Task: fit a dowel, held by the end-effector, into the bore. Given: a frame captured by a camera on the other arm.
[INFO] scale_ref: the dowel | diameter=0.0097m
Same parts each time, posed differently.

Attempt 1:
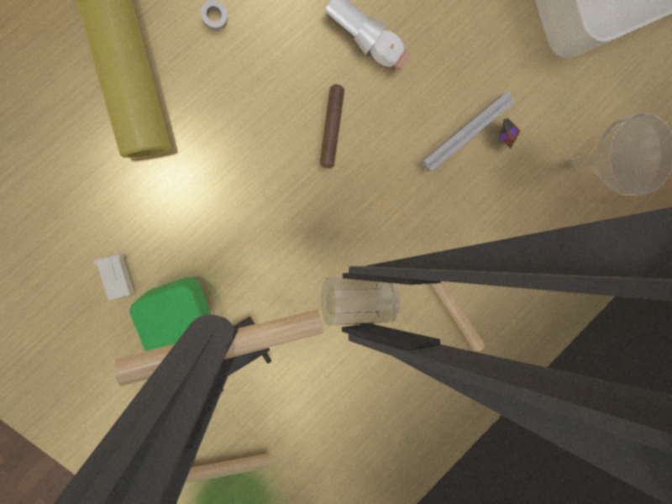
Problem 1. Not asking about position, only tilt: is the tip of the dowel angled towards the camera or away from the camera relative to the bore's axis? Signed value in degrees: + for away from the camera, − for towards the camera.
-8
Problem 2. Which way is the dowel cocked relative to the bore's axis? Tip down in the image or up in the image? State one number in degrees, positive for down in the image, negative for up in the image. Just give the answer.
-11
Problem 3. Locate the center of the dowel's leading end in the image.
[319, 321]
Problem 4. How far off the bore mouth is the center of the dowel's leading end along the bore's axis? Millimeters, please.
5.4 mm

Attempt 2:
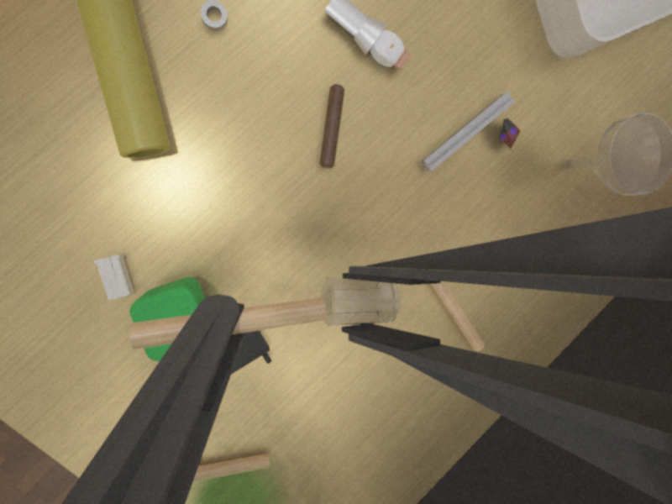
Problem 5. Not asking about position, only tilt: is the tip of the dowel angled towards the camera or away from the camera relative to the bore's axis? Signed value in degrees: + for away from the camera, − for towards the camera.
-6
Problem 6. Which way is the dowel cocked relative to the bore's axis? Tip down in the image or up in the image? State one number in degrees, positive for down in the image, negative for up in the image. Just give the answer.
-6
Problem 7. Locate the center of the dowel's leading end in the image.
[323, 308]
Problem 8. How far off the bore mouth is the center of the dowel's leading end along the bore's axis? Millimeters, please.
0.9 mm

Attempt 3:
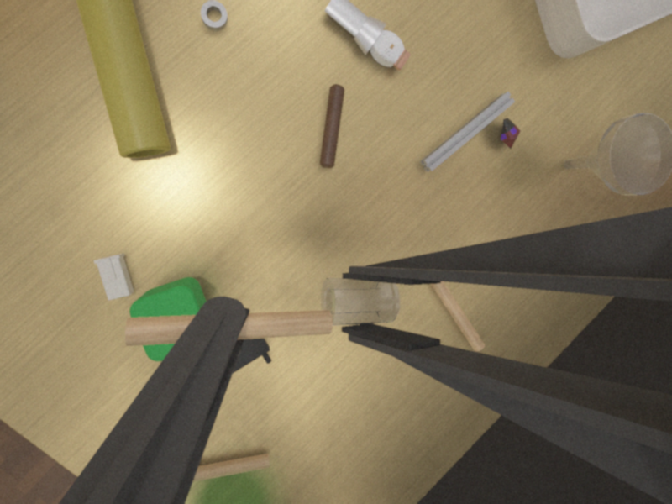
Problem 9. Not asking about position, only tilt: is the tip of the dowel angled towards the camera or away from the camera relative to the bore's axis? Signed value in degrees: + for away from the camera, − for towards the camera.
0
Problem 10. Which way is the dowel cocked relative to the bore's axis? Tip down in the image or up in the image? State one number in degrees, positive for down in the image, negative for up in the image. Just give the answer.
0
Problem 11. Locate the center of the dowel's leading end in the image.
[328, 322]
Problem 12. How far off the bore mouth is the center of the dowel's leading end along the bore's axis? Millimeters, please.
0.4 mm

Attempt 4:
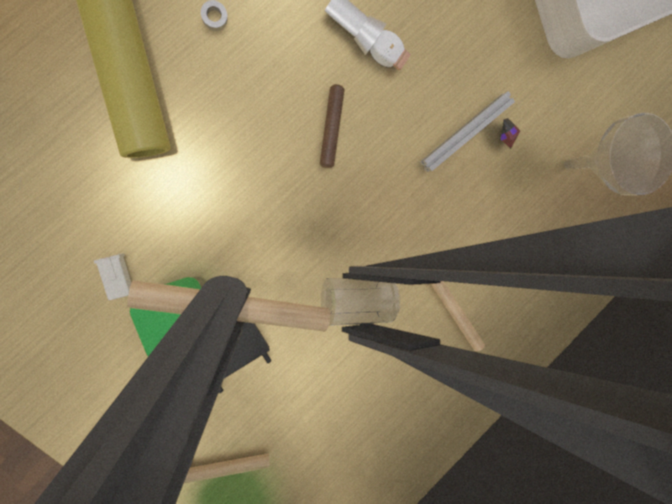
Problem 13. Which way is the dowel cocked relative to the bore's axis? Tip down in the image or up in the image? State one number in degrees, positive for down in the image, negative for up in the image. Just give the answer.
10
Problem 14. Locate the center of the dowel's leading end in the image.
[326, 319]
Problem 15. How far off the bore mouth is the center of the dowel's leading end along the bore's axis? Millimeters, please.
1.0 mm
